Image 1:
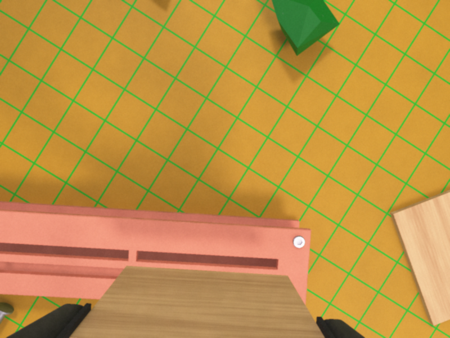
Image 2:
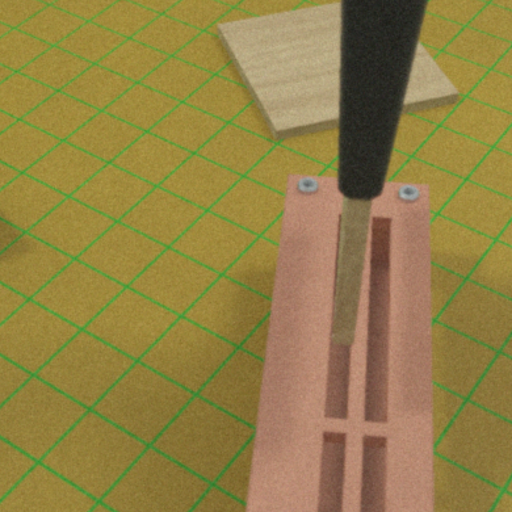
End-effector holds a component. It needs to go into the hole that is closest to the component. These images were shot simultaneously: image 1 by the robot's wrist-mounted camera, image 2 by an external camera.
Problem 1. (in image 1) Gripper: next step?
It's lined up and straight, so guide it straight in.
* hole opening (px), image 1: [207, 260]
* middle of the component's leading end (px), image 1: [207, 275]
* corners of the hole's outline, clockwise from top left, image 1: [136, 250], [278, 259], [277, 269], [136, 261]
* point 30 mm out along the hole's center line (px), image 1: [207, 280]
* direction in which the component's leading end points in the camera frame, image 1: [-0.03, -0.04, 1.00]
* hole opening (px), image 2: [342, 307]
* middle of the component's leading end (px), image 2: [349, 233]
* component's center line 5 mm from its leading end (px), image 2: [351, 216]
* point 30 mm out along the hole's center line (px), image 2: [352, 212]
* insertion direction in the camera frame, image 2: [0.00, 0.70, 0.72]
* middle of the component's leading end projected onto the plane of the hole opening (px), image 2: [341, 307]
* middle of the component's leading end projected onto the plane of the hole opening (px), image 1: [207, 259]
